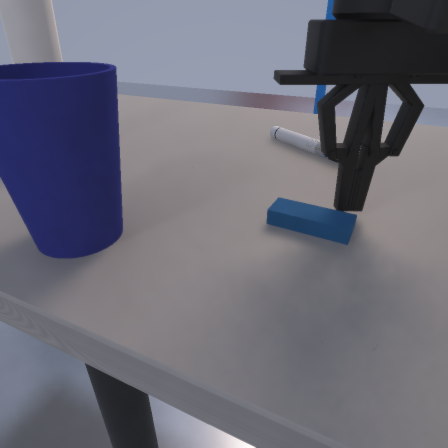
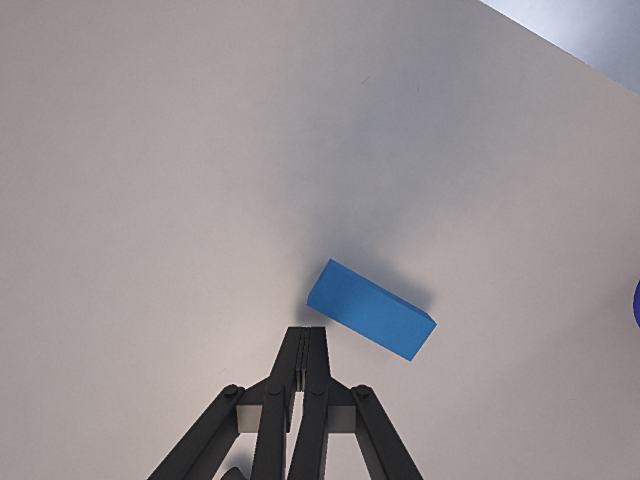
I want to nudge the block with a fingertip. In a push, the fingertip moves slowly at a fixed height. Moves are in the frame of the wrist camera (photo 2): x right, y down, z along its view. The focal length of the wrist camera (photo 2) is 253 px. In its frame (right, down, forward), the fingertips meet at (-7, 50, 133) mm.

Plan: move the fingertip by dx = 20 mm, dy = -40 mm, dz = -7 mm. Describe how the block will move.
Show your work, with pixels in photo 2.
The push goes from (306, 335) to (347, 260).
In photo 2, it goes mostly up.
The center of mass is at (369, 309).
The push's line passes left of the center of mass.
Pushing up, left of the center of mass, turns it clockwise.
Answer: It slides, and turns clockwise by about 50° (seen from above).

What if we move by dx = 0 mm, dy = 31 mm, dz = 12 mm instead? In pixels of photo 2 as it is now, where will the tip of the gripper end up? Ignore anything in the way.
(307, 381)

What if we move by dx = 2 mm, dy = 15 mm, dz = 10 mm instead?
(311, 356)

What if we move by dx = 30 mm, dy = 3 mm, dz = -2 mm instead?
(365, 343)

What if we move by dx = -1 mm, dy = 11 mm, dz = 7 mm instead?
(305, 351)
